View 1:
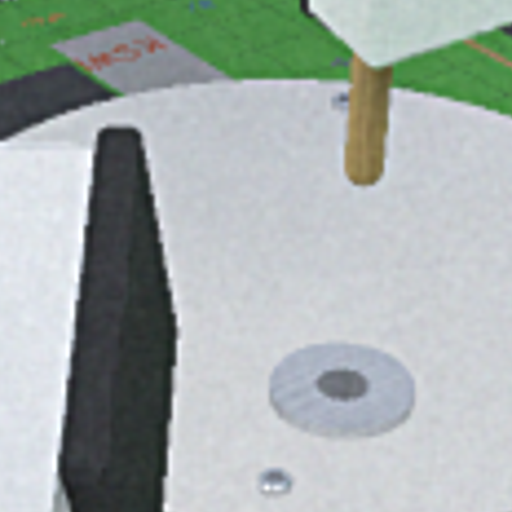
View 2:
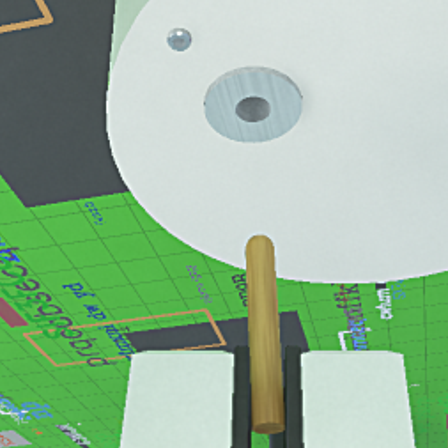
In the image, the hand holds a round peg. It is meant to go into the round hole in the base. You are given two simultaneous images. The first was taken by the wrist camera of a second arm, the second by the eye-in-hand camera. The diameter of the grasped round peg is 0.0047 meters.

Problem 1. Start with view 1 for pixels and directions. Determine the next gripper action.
It's lined up and straight, so push it straight in.
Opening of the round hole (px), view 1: [342, 384]
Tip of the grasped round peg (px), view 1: [362, 184]
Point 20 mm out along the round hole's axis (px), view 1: [353, 243]
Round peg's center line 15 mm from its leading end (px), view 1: [372, 69]
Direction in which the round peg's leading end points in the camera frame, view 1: [-0.08, 0.91, 0.40]
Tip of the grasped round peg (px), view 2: [259, 237]
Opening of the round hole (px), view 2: [253, 109]
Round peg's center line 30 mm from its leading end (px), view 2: [267, 409]
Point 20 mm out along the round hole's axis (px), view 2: [257, 196]
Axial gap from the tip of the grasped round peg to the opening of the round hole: 27.9 mm
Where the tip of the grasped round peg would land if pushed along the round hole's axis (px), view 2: [253, 112]
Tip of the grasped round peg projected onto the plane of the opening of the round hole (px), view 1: [347, 383]

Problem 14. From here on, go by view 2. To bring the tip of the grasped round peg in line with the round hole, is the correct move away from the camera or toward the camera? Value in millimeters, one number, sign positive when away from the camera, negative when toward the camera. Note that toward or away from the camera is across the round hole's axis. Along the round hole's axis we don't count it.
-0.6
